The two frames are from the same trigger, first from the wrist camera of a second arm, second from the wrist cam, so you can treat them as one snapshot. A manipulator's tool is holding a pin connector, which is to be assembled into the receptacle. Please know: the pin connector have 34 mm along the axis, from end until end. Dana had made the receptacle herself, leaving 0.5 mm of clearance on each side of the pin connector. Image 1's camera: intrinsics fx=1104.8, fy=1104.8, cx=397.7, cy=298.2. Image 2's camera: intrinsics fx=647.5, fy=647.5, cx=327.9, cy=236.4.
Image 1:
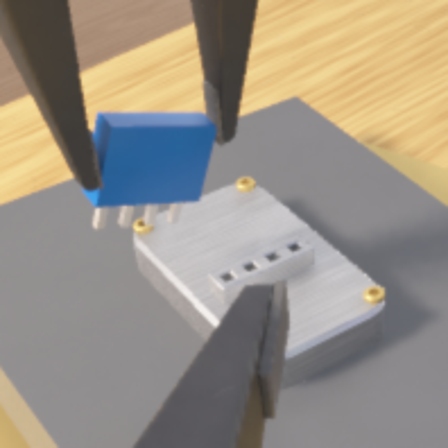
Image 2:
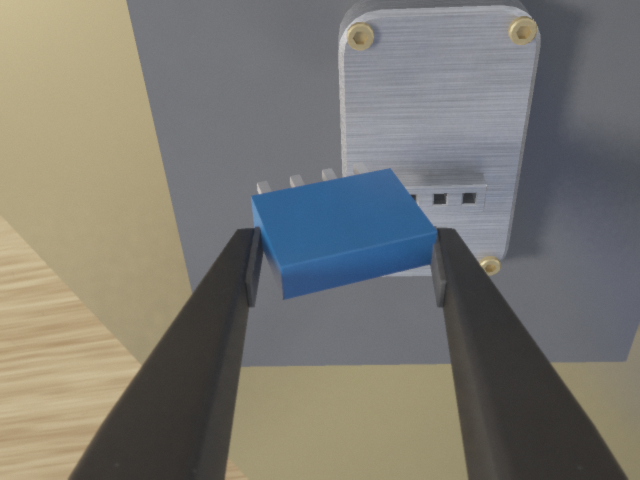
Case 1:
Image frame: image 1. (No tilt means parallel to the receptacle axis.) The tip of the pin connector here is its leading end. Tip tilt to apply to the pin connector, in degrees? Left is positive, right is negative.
-19°
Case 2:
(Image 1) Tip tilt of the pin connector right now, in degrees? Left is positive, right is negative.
+19°
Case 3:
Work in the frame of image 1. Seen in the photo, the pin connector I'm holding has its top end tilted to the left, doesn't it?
No
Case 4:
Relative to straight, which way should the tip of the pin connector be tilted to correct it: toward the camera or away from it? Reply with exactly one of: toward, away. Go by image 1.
away
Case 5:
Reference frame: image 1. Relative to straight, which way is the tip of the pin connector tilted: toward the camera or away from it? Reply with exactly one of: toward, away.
toward
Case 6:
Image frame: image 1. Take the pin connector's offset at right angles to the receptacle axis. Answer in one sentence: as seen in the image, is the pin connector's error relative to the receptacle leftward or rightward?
Its error is leftward.
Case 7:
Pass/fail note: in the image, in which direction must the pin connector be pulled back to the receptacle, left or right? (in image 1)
Right
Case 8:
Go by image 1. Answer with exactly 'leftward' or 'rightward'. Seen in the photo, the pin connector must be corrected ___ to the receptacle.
rightward
